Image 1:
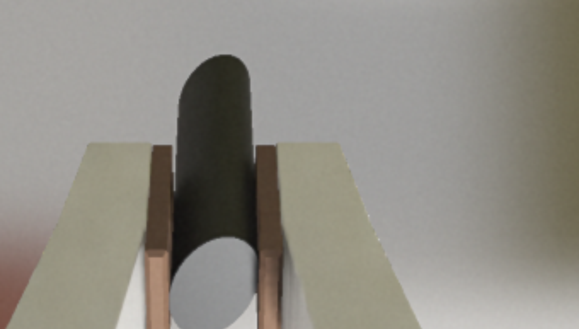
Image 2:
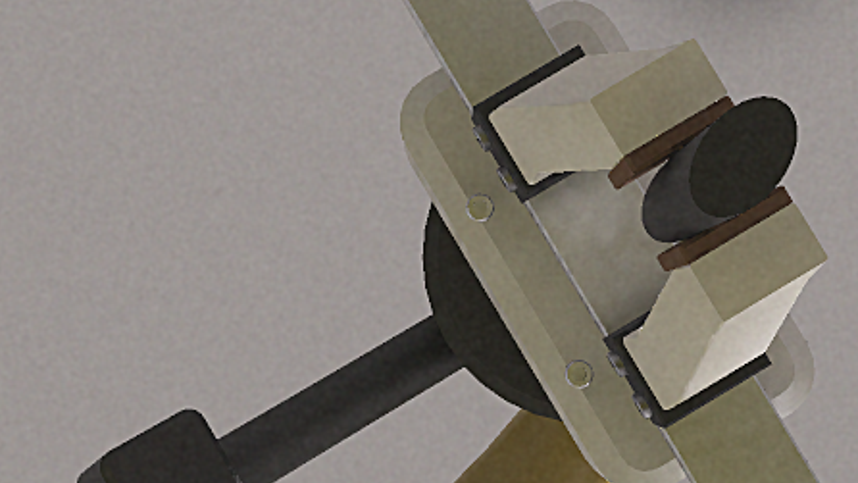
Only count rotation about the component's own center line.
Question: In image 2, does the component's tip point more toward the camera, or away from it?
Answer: Toward
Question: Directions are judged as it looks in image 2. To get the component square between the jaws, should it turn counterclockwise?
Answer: No
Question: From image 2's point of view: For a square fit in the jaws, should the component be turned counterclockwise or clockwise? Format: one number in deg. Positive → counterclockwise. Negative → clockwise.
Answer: -22
